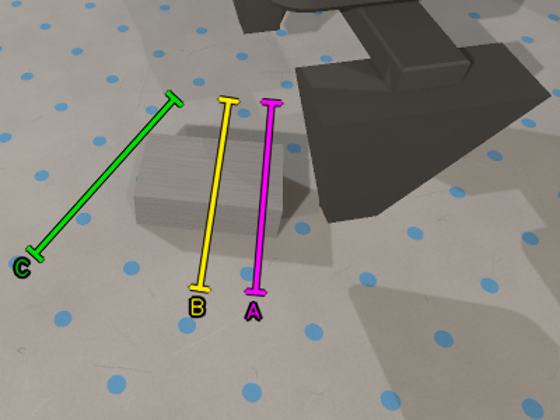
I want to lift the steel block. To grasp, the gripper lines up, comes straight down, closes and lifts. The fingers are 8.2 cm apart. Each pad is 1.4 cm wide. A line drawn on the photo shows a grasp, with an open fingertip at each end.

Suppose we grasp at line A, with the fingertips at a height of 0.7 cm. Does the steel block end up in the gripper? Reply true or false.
true
